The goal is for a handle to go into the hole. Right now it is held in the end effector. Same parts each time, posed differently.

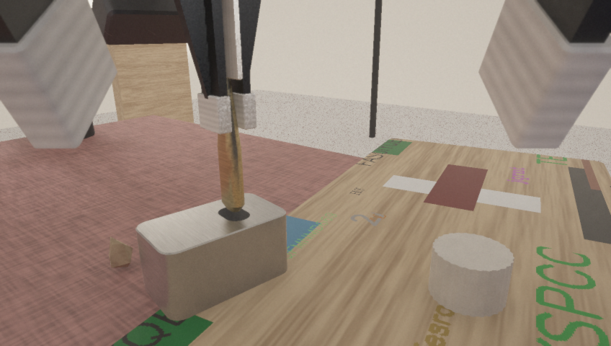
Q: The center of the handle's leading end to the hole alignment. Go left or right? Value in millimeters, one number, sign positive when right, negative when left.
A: 0.0
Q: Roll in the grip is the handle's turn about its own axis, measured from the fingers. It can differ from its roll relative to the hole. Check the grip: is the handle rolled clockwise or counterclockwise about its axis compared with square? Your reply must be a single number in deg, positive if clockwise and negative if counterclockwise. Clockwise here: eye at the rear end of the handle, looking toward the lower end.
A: 0
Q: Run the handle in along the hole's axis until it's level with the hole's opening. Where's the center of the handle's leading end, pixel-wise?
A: [233, 213]
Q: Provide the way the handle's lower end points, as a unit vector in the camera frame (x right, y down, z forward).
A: [0.01, 0.94, 0.33]

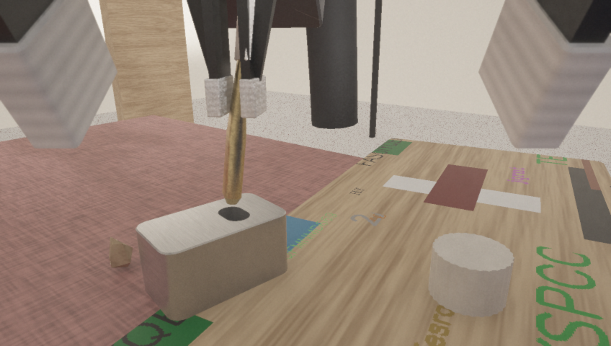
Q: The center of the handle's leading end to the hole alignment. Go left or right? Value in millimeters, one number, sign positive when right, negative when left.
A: 1.0
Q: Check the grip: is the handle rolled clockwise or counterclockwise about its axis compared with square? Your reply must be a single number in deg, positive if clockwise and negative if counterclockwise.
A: -29
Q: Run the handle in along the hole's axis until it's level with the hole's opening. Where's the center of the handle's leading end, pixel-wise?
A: [232, 222]
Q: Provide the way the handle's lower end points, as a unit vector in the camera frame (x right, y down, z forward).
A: [-0.11, 0.97, 0.23]
